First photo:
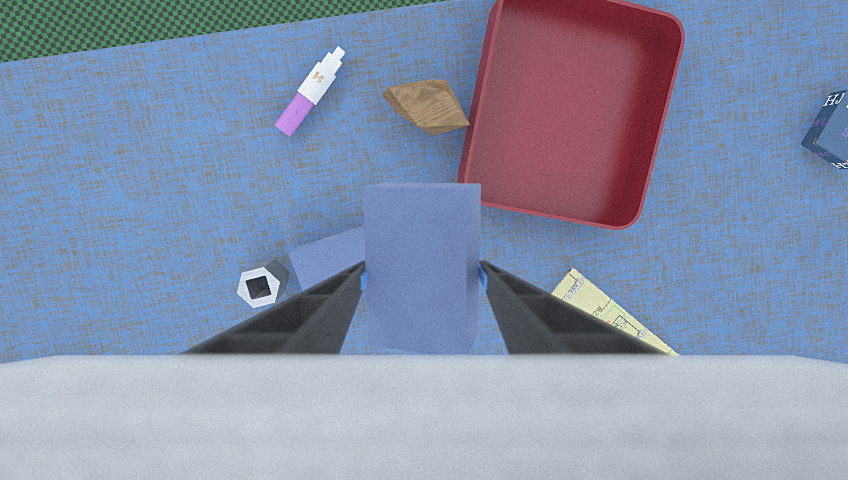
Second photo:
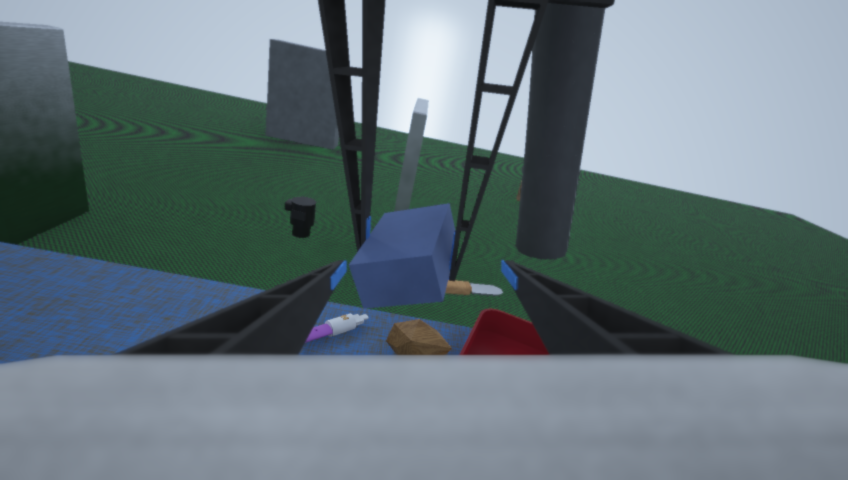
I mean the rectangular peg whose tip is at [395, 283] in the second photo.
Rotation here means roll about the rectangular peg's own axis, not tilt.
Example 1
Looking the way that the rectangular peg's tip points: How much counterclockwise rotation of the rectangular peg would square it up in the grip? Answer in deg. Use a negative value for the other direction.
18.4
